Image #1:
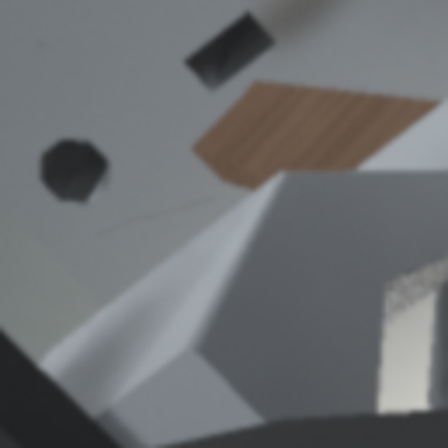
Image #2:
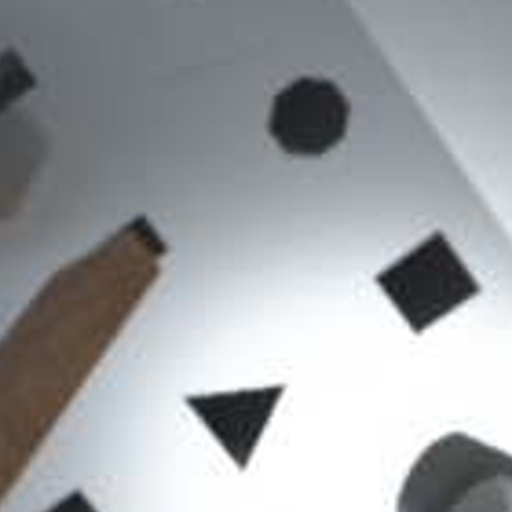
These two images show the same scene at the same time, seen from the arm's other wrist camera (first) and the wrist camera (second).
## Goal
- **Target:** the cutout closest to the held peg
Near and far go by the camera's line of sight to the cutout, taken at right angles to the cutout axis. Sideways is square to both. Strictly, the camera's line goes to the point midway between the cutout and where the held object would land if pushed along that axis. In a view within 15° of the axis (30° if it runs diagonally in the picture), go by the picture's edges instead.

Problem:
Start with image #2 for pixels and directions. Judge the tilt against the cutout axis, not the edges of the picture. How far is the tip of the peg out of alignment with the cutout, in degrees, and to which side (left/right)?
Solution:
28 degrees, right
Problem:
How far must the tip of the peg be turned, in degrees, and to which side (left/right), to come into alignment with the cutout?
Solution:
28 degrees, left
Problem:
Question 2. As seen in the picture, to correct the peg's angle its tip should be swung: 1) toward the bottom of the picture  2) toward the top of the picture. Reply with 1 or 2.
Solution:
1
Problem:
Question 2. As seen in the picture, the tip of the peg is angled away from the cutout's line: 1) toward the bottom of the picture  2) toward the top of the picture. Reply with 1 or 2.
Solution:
2
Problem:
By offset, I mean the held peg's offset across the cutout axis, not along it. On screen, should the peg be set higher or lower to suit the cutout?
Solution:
lower
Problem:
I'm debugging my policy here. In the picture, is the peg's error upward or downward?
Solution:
Upward
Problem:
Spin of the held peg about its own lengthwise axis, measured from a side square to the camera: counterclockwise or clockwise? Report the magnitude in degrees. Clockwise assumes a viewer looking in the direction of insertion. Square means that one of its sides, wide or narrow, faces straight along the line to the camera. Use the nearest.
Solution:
clockwise, 21 degrees
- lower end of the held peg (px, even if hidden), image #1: (237,130)
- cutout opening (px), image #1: (229,52)
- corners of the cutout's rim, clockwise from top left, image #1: (182,61), (248,10), (277,43), (211,93)
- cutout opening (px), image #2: (117,260)
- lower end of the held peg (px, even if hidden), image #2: (109,268)
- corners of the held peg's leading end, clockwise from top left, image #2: (62,270), (132,231), (157,266), (87,303)
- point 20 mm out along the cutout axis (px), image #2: (140,291)
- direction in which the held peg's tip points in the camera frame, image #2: [0.47, -0.51, 0.72]
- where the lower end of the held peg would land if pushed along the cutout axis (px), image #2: (85,235)
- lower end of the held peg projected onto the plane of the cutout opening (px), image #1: (260,73)
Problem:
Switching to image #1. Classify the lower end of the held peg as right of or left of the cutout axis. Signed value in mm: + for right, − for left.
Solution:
6.1
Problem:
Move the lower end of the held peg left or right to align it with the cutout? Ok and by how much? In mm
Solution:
left, 6.1 mm
